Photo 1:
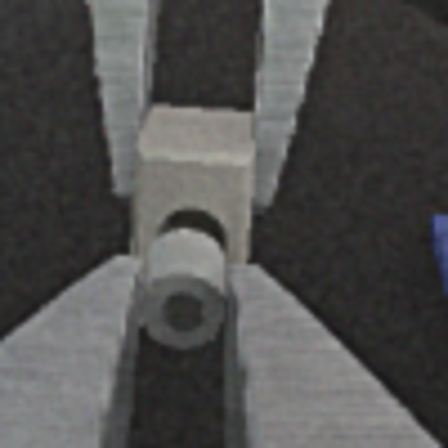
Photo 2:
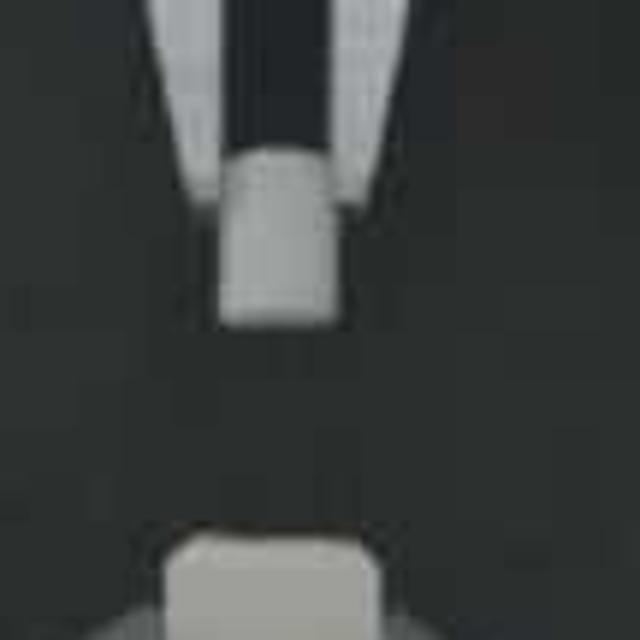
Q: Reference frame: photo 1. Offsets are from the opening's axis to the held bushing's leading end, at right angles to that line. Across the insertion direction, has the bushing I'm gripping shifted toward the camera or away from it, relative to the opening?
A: It has shifted toward the camera.

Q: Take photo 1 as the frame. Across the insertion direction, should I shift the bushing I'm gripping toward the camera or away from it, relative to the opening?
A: I should shift it away from the camera.

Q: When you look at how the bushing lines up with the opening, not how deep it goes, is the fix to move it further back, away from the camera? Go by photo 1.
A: Yes
